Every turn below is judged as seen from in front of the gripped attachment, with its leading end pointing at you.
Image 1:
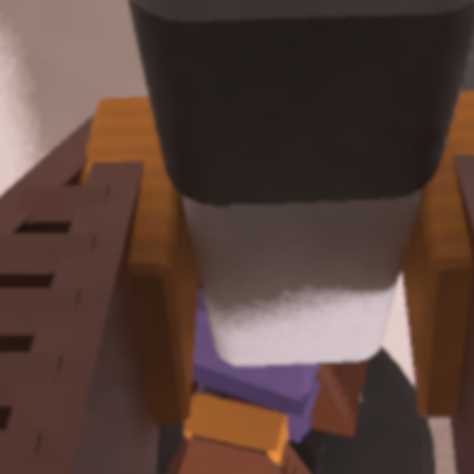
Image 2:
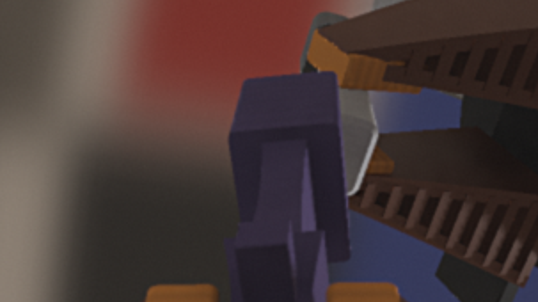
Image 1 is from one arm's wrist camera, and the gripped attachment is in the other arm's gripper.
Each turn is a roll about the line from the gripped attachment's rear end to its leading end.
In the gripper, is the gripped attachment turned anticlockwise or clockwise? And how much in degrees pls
clockwise, 7°
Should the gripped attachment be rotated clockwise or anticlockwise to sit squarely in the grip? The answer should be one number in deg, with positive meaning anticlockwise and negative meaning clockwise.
+7
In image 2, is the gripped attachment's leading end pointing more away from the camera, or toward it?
away
